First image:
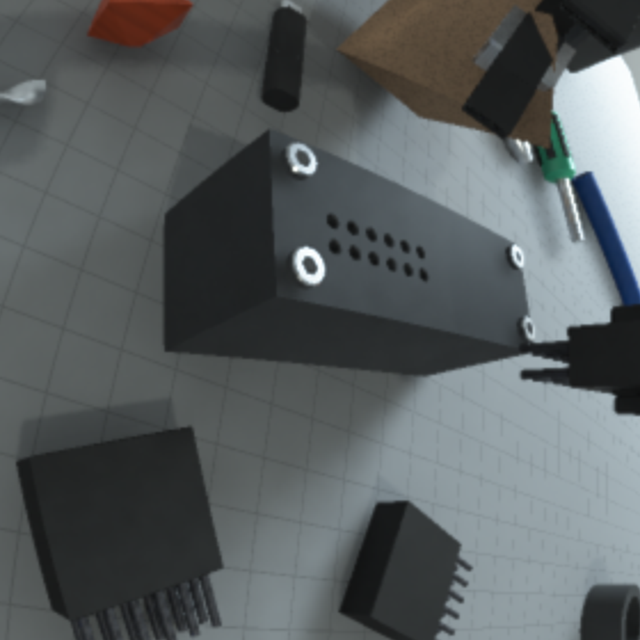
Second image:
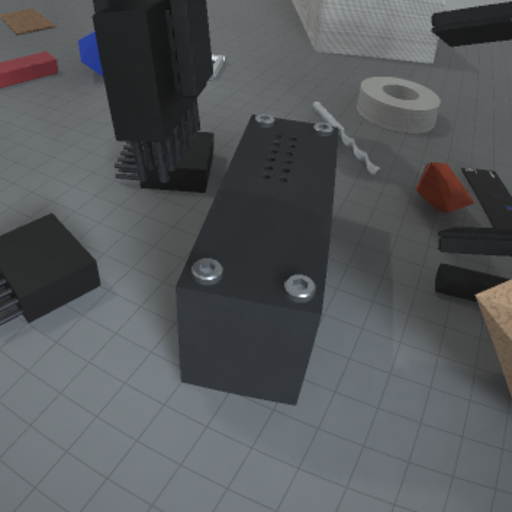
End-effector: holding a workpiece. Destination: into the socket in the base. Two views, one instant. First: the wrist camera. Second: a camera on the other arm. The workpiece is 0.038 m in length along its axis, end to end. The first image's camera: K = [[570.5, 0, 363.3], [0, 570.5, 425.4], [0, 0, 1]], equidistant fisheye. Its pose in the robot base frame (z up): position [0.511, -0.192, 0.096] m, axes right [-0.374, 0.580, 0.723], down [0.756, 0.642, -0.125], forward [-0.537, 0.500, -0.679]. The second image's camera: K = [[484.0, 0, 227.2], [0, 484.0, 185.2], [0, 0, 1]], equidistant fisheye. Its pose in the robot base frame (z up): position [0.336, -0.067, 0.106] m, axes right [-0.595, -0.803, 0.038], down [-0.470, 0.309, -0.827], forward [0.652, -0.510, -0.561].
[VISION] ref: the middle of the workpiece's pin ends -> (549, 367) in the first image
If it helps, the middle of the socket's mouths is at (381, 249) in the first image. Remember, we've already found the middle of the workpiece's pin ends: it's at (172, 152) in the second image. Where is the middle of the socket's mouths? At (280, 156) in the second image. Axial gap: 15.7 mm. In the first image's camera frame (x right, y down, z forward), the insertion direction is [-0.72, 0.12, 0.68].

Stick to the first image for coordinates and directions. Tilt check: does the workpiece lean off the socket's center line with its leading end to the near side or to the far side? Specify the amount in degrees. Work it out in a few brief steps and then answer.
Leading end at (549, 367)
10 mm back along its center line: (592, 365)
If it were straight, that would be at (591, 359)
The difference has a component of 0.7 px to the near side
At about 1.69 px/mm, that's 0.7 / 1.69 = 0.4 mm
Its back end leans asin(0.4 / 10) = 2° that way, so its leading end points to the far side
Final answer: far side, 2°

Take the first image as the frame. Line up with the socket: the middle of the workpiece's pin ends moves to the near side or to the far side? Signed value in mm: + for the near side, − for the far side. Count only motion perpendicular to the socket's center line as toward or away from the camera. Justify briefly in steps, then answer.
The first image: leading end at (549, 367), socket at (381, 249)
The second image: leading end at (172, 152), socket at (280, 156)
Let g be the gap along the axis, d the offset away from the first image's camera, and s the offset downward in the first image
s ≈ 32.3 mm
In the first image it looks 23.4 mm out along the axis: 0.81 g + 0.58 d - 0.11 s = 23.4
In the second image it looks -2.0 mm out along the axis: 0.86 g - 0.49 d - 0.11 s = -2.0
Solving: g = 15.8 mm, d = 24.5 mm
Final answer: 24.5

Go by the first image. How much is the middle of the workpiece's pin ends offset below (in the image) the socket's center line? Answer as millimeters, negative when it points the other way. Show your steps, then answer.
Leading end at (549, 367), socket at (381, 249)
Gap along the axis ≈ 15.7 mm
Pushed straight in, it lands at (487, 379)
Its miss has a component of 154.9 px toward the bottom of the picture
Scale that way ≈ 4.79 px/mm
Offset = 154.9 / 4.79 = 32.3 mm
Final answer: 32.3

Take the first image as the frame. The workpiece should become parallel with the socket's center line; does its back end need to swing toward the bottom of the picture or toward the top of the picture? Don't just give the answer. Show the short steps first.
Leading end at (549, 367)
10 mm back along its center line: (592, 365)
If it were straight, that would be at (591, 359)
The difference has a component of 5.7 px toward the bottom of the picture
At about 4.83 px/mm, that's 5.7 / 4.83 = 1.2 mm
Its back end leans asin(1.2 / 10) = 7° that way, so its leading end points toward the top of the picture
Final answer: up
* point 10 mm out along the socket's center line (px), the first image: (422, 232)
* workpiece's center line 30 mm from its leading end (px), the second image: (154, 32)
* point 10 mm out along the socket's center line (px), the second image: (283, 127)
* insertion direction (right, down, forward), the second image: [-0.04, 0.83, 0.56]
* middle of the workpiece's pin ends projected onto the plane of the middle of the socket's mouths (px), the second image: (173, 204)

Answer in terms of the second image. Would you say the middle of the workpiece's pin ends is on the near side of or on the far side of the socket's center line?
near side

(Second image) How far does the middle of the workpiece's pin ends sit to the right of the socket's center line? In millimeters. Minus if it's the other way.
-29.4

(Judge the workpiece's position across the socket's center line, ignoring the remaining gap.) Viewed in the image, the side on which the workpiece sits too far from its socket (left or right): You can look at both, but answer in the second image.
Left
